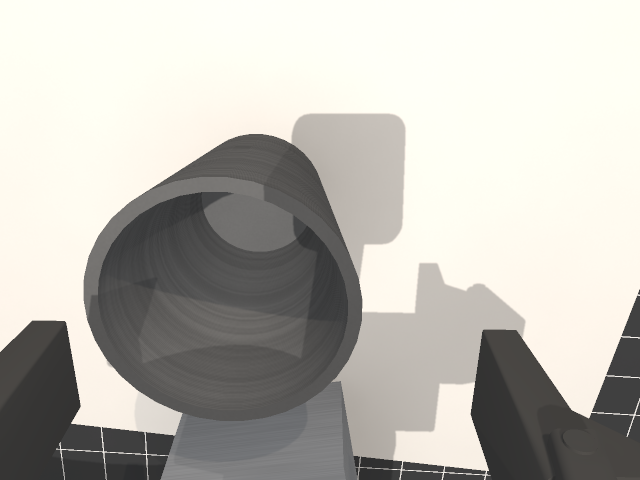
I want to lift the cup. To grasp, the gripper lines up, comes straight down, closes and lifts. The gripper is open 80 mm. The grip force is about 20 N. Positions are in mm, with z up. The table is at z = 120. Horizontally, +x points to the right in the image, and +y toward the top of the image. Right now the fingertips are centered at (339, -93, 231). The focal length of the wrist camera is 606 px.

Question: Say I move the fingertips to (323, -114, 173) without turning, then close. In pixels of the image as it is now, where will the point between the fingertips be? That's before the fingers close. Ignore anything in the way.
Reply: (238, 311)

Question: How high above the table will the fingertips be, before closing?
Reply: 53 mm

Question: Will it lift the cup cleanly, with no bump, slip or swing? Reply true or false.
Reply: true

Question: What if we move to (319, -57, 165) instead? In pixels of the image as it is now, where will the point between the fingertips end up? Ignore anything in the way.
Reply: (217, 118)

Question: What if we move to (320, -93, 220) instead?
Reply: (192, 338)

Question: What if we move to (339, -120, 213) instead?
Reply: (284, 416)

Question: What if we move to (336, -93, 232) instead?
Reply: (258, 372)
